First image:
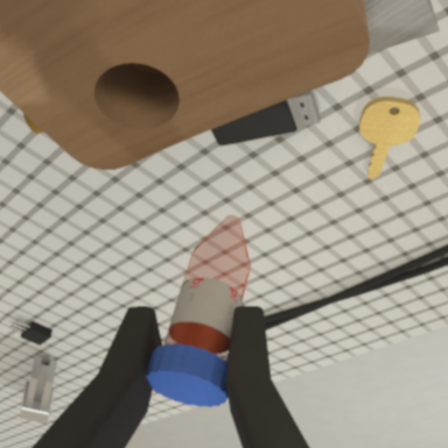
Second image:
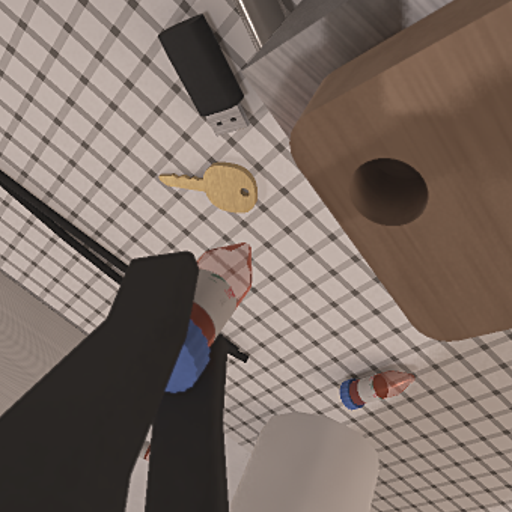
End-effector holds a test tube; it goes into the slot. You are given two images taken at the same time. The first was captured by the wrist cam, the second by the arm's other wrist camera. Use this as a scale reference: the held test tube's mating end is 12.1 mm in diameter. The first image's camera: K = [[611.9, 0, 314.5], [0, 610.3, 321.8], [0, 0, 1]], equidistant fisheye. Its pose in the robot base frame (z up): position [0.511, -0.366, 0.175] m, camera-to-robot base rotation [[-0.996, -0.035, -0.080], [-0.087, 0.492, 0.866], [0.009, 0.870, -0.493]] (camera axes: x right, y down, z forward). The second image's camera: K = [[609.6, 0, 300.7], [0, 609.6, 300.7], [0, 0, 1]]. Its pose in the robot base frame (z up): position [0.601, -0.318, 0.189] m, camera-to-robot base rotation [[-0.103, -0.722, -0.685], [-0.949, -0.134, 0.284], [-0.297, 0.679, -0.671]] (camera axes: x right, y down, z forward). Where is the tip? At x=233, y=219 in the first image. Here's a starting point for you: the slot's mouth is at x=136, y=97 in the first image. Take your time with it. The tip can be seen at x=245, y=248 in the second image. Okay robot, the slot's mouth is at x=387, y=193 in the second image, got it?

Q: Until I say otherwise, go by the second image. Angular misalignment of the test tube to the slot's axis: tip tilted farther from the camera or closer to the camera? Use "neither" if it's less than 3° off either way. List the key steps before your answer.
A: Tip at x=245, y=248
20 mm back along its center line: x=205, y=298
If it were straight, that would be at x=209, y=311
The difference has a component of 8.8 px closer to the camera
At about 3.17 px/mm, that's 8.8 / 3.17 = 2.8 mm
Its back end leans asin(2.8 / 20) = 8° that way, so its tip points farther from the camera
Final answer: farther
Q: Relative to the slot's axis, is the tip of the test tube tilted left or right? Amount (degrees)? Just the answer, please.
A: right, 4°
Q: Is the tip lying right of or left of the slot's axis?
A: left
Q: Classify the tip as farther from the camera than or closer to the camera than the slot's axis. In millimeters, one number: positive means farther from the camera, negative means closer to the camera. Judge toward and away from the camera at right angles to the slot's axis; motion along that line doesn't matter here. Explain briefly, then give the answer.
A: The second image: tip at x=245, y=248, slot at x=387, y=193
The first image: tip at x=233, y=219, slot at x=136, y=97
Let g be the gap along the axis, d the offset away from the second image's camera, and s the offset to the right in the second image
s ≈ -21.2 mm
In the second image it looks 21.1 mm out along the axis: 0.58 g + 0.8 d + 0.13 s = 21.1
In the first image it looks 26.1 mm across the axis (right is positive): 0.99 d + 0.11 s = 26.1
Solving: g = 1.5 mm, d = 28.7 mm
Final answer: 28.7
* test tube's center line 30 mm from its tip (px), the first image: x=197, y=345
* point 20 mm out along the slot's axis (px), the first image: x=113, y=181
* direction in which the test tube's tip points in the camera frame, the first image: [0.15, -0.86, 0.49]
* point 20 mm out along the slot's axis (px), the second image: x=363, y=260
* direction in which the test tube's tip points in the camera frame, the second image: [0.32, -0.56, 0.77]
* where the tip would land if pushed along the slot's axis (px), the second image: x=247, y=244
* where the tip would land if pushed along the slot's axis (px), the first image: x=233, y=214
